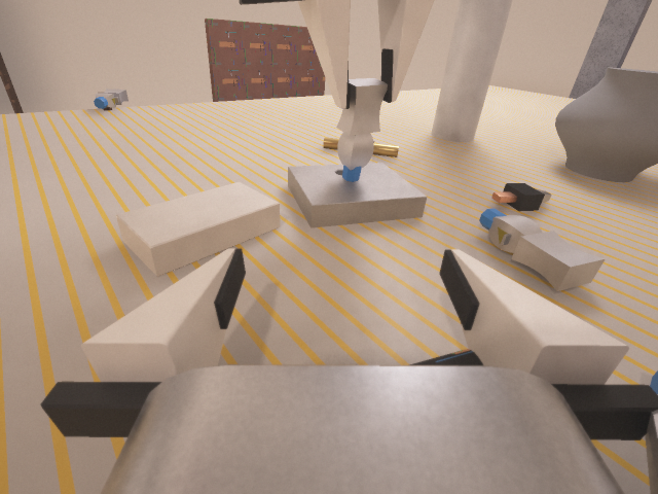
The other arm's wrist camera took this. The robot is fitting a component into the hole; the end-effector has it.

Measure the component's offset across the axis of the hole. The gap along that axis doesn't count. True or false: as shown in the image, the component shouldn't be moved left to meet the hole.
False

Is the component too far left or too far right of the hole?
right

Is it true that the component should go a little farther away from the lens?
Yes

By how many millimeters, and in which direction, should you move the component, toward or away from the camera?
12 mm away from the camera

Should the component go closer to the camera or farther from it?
Farther

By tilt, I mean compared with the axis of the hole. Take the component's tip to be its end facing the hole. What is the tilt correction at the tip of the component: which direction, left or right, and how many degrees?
Right, 2.3°

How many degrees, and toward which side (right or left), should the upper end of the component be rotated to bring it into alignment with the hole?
2.3° to the left

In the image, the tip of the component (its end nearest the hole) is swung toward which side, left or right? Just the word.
left

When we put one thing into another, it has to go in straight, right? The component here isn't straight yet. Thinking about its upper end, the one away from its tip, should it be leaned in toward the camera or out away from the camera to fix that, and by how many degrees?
Out away from the camera, 6.2 degrees.

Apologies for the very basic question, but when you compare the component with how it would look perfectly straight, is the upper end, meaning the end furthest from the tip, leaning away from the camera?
No
